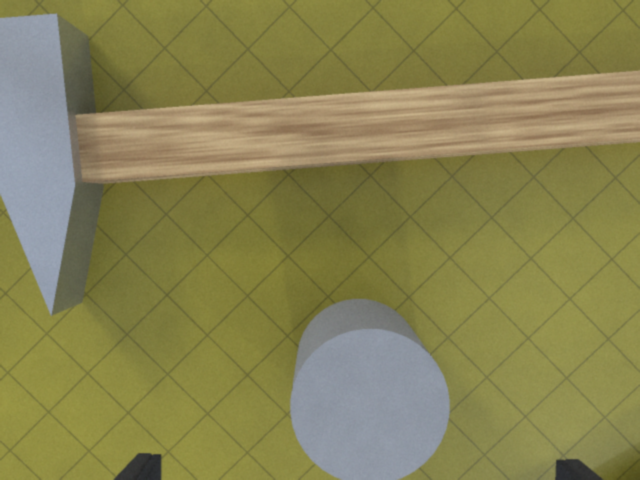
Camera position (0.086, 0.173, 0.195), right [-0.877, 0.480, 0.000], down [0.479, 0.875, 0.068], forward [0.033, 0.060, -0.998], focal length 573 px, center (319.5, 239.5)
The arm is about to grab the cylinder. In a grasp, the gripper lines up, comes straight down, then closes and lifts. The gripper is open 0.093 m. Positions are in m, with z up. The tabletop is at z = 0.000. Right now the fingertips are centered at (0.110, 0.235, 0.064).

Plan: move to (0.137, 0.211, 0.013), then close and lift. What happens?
A finger hits the cylinder on the way in.

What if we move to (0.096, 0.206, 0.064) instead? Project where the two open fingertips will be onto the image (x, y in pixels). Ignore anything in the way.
(150, 342) and (549, 348)

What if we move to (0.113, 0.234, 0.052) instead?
(163, 454) and (523, 459)

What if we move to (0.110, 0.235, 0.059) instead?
(167, 464) and (546, 470)

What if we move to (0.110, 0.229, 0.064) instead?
(150, 455) and (544, 460)
